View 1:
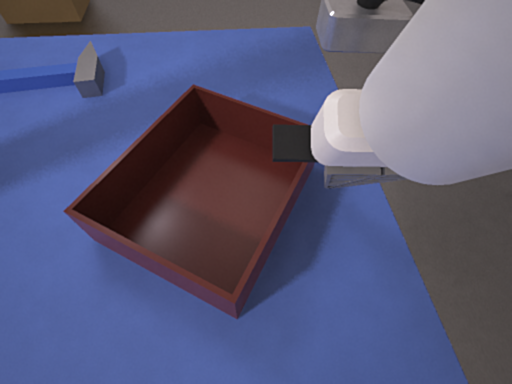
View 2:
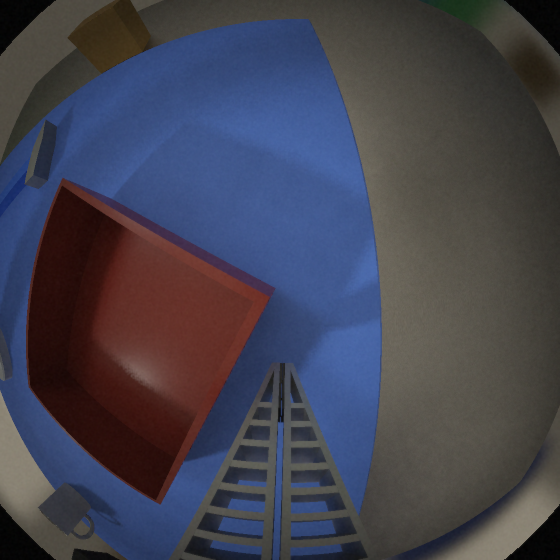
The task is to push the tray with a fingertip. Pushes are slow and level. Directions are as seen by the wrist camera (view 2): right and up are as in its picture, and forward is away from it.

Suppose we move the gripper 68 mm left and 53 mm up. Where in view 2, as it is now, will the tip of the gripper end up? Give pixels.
[147, 260]

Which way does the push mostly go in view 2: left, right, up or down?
left

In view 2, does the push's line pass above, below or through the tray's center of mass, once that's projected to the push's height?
Above it

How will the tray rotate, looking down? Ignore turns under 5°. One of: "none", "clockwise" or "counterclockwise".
counterclockwise
